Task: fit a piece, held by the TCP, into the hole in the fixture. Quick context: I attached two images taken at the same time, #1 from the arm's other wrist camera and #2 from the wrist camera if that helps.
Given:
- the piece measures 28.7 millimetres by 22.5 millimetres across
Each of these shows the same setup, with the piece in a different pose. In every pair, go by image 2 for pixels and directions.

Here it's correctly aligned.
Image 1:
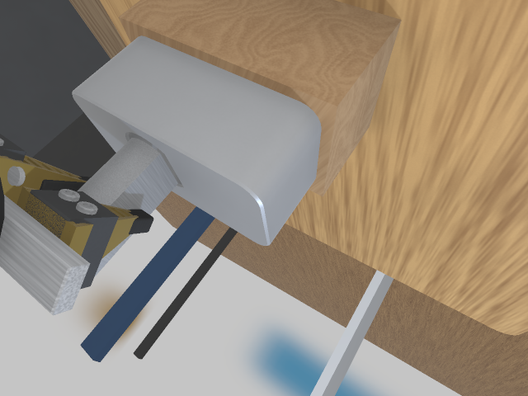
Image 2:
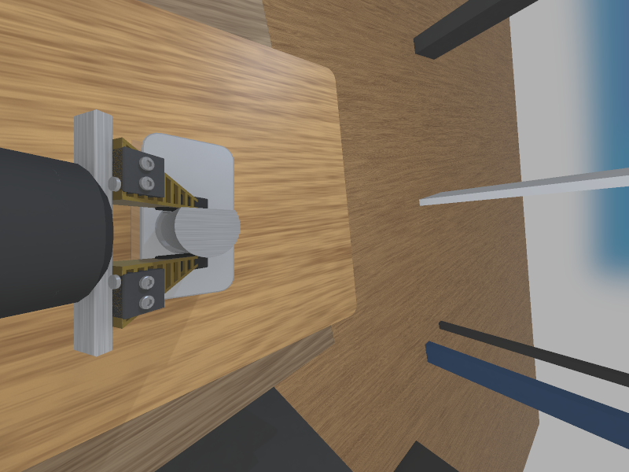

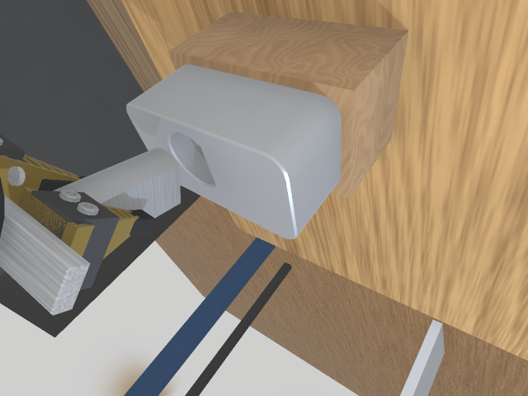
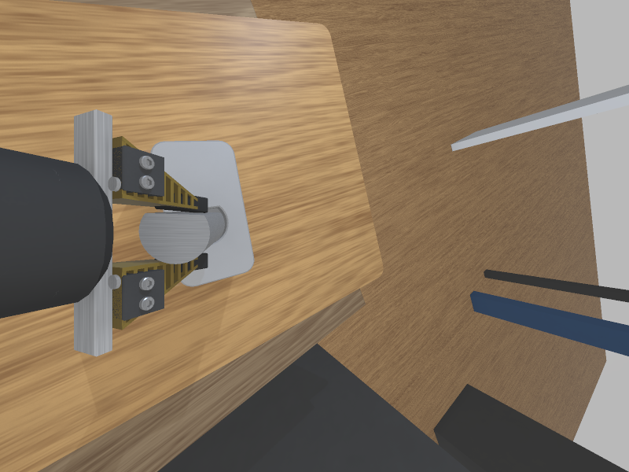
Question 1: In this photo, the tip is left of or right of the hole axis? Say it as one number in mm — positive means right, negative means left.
-2.5
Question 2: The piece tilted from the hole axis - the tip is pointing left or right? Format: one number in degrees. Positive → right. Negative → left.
16
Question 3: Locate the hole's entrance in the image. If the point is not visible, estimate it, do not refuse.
[204, 223]
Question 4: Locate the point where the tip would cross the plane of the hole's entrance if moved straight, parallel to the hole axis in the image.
[200, 224]
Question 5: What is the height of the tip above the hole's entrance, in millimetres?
15.4

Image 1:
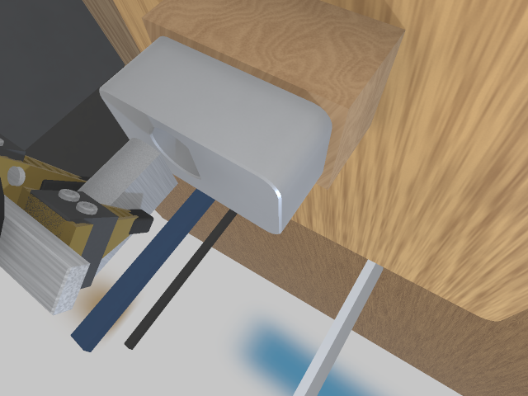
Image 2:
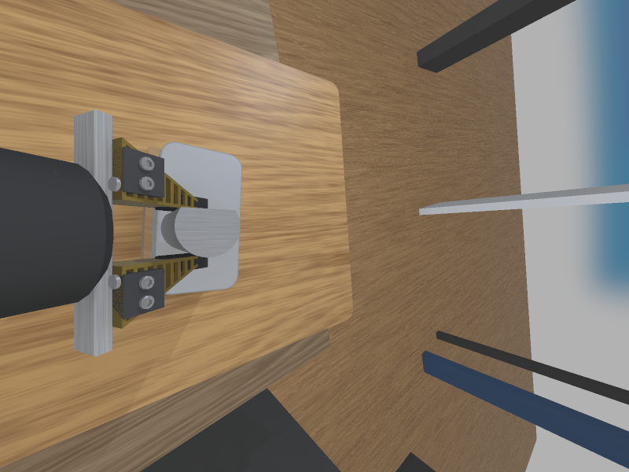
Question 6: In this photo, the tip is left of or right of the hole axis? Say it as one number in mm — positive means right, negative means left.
-8.4
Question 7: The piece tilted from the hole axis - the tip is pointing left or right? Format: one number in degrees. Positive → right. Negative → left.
0
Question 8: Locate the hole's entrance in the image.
[196, 229]
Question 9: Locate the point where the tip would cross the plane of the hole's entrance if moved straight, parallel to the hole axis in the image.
[183, 228]
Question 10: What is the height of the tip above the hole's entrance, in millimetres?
11.3
